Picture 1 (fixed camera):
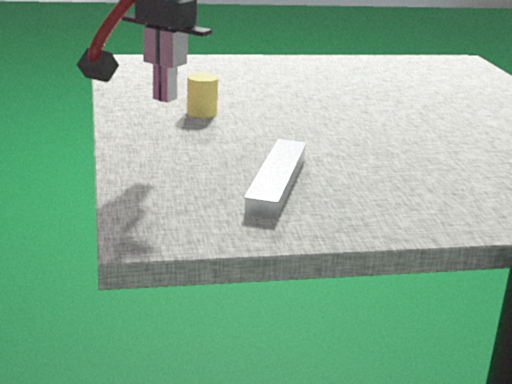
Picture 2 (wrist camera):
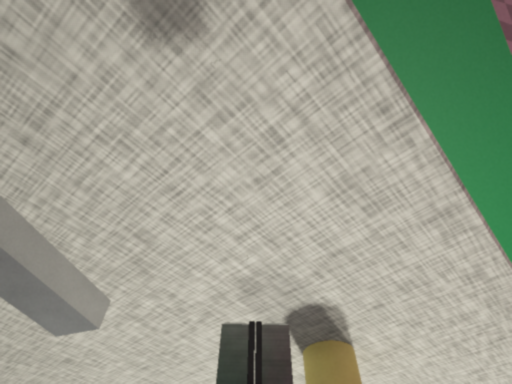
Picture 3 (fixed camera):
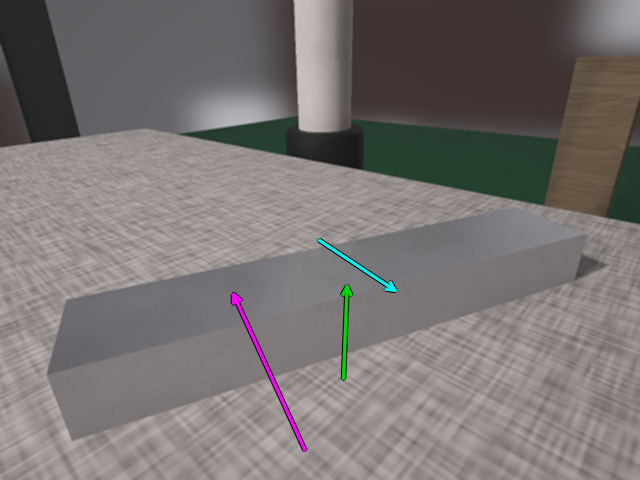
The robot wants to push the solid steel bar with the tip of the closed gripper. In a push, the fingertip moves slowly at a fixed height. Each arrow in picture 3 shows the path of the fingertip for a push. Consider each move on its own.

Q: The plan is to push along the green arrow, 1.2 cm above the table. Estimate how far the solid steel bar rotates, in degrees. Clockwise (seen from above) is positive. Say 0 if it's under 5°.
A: 17

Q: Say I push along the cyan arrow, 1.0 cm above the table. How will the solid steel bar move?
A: It slides, and turns clockwise by about 20° (seen from above).
